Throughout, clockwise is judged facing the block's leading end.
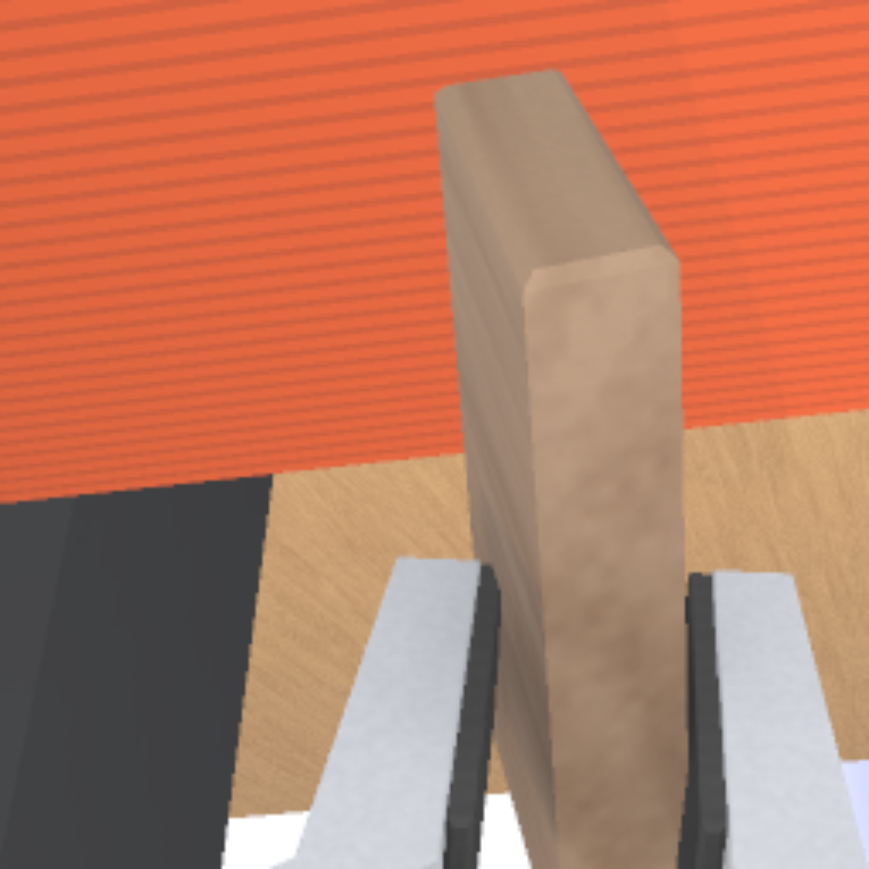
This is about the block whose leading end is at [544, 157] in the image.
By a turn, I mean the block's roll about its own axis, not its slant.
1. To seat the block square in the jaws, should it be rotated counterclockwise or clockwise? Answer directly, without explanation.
clockwise
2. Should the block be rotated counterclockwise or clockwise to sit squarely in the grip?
clockwise
